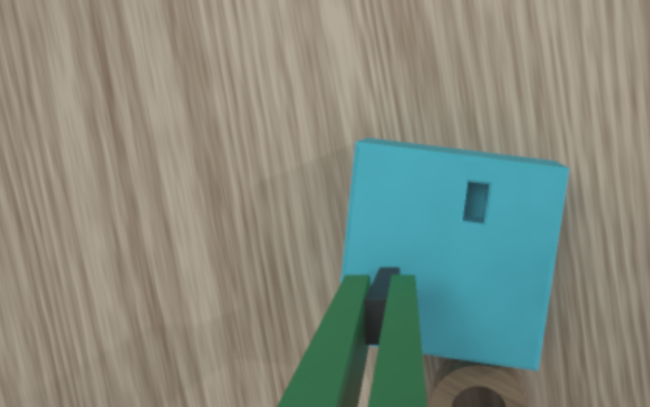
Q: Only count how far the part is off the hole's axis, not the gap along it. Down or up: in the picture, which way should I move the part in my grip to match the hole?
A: up
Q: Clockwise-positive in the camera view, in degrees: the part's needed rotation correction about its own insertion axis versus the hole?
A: 8°
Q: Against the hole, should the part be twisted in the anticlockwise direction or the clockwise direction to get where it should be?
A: clockwise
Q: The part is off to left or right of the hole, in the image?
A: Left
